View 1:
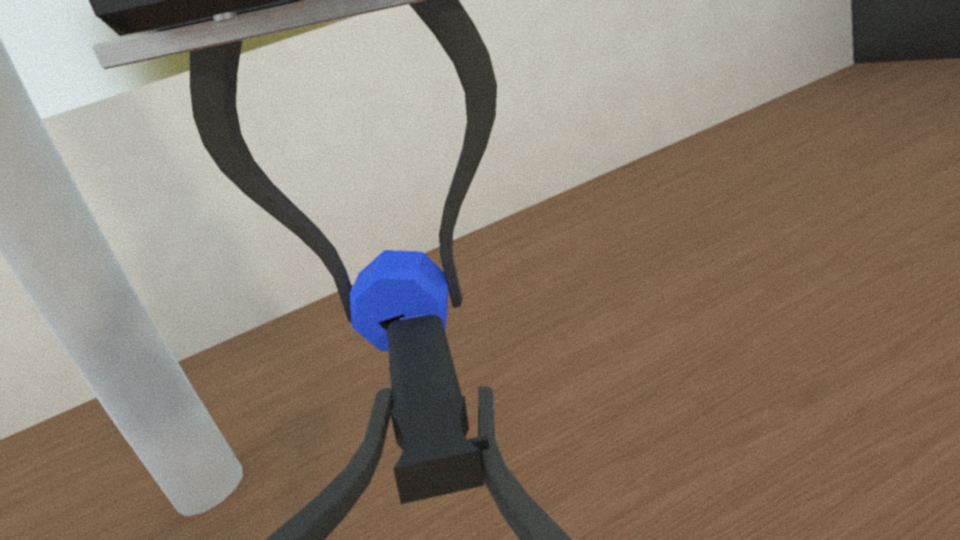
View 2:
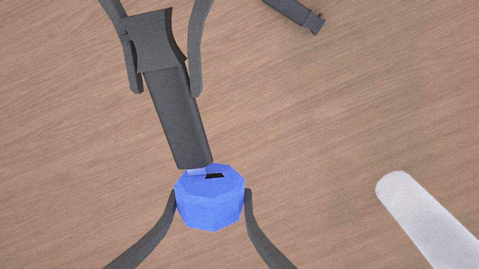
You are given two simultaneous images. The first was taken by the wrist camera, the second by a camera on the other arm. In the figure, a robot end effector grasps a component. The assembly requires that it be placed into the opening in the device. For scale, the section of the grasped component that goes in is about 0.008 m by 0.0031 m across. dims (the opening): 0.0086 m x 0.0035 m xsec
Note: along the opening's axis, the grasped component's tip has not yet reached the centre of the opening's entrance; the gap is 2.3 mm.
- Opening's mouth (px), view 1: (393, 323)
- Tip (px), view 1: (413, 320)
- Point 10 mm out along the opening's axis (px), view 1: (388, 341)
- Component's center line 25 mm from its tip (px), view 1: (421, 364)
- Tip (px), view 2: (198, 172)
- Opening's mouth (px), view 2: (214, 175)
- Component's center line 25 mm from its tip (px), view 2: (181, 123)
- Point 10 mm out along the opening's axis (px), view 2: (213, 156)
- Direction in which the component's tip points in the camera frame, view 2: [0.19, 0.86, 0.47]
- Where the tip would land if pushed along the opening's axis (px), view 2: (198, 177)
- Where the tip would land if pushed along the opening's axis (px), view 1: (414, 316)

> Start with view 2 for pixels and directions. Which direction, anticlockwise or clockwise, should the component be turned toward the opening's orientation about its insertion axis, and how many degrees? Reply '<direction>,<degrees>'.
anticlockwise,14

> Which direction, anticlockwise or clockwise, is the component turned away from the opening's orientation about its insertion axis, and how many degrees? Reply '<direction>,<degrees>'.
clockwise,14

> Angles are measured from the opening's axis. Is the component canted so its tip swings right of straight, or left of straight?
Right

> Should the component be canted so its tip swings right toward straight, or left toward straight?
Left
